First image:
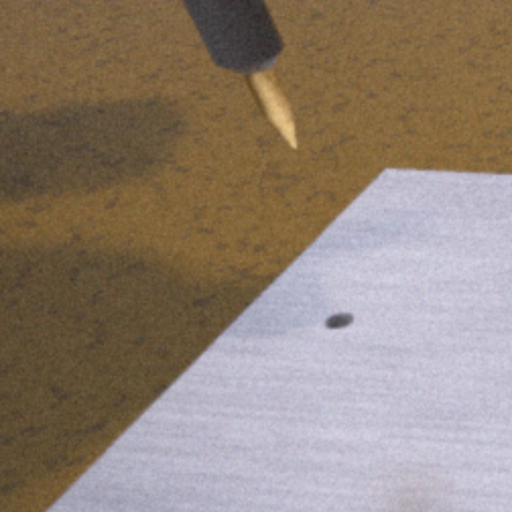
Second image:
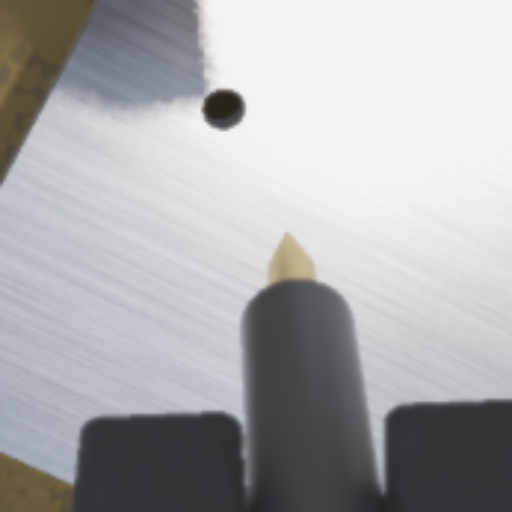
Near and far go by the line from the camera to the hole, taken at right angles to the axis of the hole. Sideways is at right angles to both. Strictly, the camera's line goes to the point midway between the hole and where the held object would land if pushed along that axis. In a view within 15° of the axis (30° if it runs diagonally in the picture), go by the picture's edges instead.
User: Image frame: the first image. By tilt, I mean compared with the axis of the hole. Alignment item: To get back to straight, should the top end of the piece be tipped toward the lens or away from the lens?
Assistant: The top end should be tipped 6° away from the lens.
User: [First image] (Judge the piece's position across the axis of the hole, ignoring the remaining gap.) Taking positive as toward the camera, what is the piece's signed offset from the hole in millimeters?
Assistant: +2 mm
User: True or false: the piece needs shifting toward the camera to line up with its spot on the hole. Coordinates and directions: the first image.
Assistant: False
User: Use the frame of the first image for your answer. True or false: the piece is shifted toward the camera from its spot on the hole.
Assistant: True
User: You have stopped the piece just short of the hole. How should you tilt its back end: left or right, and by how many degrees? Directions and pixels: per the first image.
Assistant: Right, 6°
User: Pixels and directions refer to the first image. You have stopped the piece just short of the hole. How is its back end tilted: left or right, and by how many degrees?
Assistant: Left, 6°
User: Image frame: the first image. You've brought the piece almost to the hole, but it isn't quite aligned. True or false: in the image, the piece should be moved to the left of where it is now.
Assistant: True
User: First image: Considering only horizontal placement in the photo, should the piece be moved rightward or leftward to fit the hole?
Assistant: It should be moved leftward.
